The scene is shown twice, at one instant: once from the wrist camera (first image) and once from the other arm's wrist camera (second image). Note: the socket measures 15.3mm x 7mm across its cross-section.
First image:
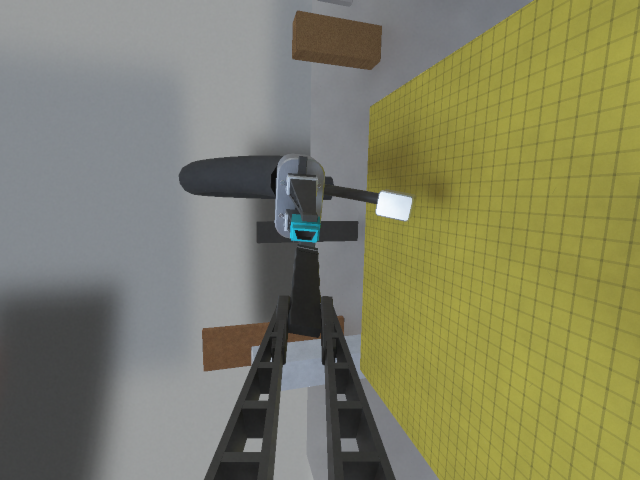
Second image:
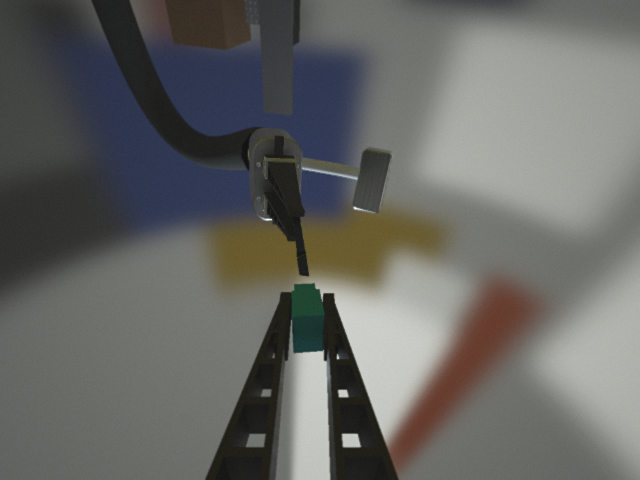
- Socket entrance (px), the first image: (304, 235)
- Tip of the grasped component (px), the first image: (306, 249)
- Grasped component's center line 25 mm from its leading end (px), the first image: (306, 269)
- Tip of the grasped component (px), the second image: (303, 268)
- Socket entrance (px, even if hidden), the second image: (304, 298)
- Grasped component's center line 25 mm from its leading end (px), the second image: (300, 246)
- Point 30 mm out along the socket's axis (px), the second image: (300, 265)
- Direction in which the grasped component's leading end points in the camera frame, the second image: [0.12, 0.47, -0.88]
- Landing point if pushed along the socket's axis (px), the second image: (306, 295)
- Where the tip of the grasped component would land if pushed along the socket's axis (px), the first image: (307, 233)

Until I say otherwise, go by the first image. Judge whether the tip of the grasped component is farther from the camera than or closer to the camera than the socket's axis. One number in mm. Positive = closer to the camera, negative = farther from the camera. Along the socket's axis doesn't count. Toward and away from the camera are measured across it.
1.2

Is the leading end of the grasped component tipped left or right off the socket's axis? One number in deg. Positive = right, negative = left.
0

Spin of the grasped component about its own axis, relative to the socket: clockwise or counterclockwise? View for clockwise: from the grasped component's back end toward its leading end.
Clockwise

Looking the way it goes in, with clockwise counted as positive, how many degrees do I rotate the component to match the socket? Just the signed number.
-8
